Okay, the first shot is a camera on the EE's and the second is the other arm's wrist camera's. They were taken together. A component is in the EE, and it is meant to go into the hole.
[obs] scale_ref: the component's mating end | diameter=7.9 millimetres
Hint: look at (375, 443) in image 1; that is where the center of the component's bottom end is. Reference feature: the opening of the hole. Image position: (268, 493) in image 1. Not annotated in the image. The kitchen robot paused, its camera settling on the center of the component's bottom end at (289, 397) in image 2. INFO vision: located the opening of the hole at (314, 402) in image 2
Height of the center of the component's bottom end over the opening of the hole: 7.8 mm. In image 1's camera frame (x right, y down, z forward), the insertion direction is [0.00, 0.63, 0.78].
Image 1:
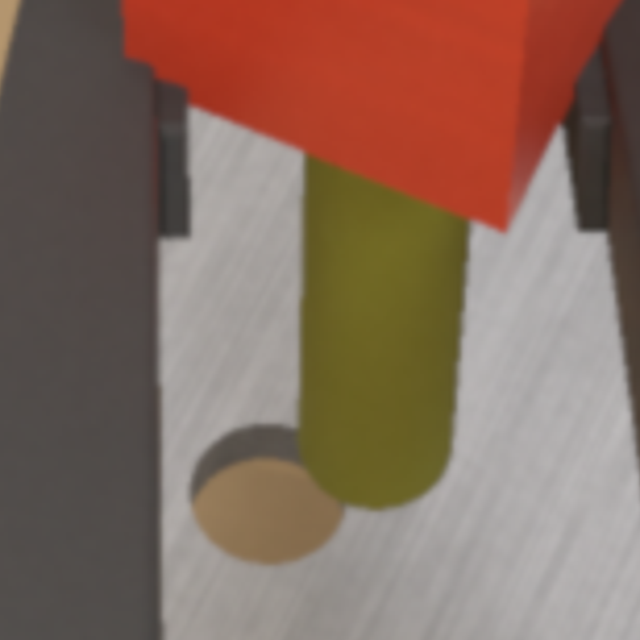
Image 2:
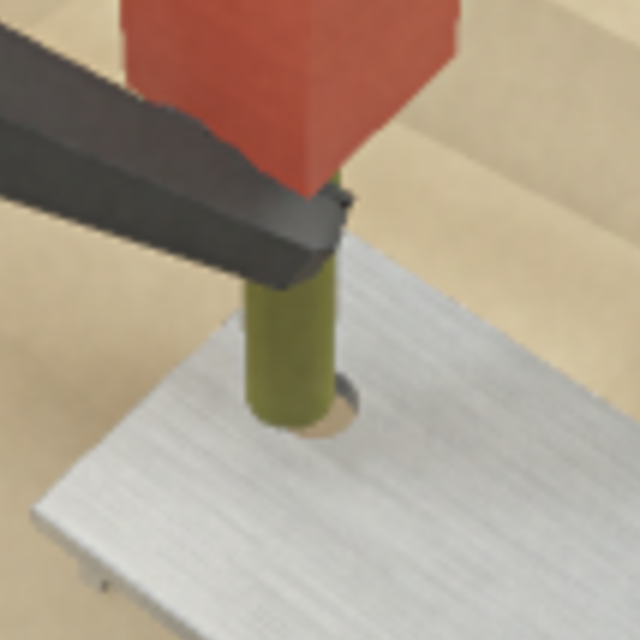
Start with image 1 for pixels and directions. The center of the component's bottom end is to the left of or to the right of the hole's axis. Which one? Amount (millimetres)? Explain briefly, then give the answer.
Bottom at (375, 443), hole at (268, 493)
Gap along the axis ≈ 7.8 mm
Pushed straight in, it lands at (368, 518)
Its miss has a component of 101.5 px to the right
Scale that way ≈ 19.29 px/mm
Offset = 101.5 / 19.29 = 5.3 mm
Answer: right, 5.3 mm

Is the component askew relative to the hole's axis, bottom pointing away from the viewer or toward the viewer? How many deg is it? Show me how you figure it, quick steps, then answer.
If it were straight, the component would be seen about 29° from end-on
It's seen about 27° from end-on
Its top leans 29 - 27 = 2° toward the viewer, so its bottom points away from the viewer
Answer: away, 2°

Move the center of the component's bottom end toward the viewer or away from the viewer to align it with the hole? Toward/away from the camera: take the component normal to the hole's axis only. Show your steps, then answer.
Image 1: bottom at (375, 443), hole at (268, 493)
Image 2: bottom at (289, 397), hole at (314, 402)
Let g be the gap along the axis, d the offset away from image 1's camera, and s the offset to the right in image 1
s ≈ 5.3 mm
In image 1 it looks 2.8 mm out along the axis: 0.48 g + 0.88 d - 0.02 s = 2.8
In image 2 it looks 0.2 mm out along the axis: 0.55 g - 0.21 d - 0.81 s = 0.2
Solving: g = 7.8 mm, d = -1.0 mm
Answer: away
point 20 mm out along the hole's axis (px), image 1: (279, 293)
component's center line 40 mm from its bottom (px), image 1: (396, 24)
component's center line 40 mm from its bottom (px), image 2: (290, 92)
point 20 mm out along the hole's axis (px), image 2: (325, 274)
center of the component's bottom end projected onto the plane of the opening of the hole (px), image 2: (286, 444)
